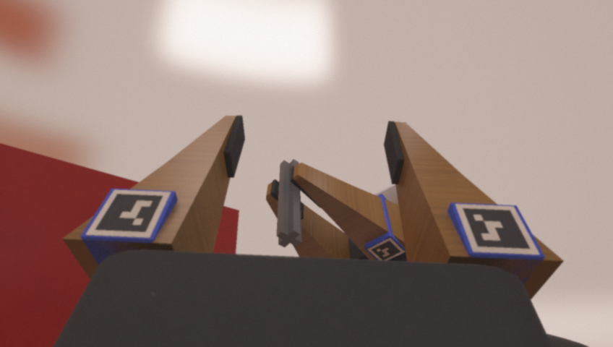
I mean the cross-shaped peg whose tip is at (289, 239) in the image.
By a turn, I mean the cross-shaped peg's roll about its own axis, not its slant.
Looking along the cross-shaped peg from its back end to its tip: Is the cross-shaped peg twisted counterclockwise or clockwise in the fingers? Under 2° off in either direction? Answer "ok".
clockwise
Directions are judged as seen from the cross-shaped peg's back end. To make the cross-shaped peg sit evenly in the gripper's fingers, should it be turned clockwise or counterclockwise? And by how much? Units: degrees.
counterclockwise, 11°
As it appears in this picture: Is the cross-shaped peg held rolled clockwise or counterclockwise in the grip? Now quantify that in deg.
counterclockwise, 11°
